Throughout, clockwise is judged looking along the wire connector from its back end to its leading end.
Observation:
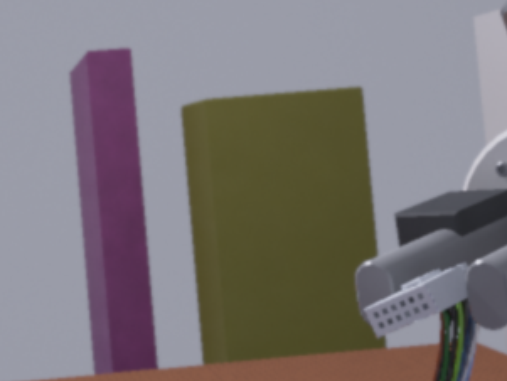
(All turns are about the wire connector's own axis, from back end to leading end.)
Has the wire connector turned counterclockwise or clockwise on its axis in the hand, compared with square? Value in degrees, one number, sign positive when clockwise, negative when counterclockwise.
20.4

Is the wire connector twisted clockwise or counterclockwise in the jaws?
clockwise
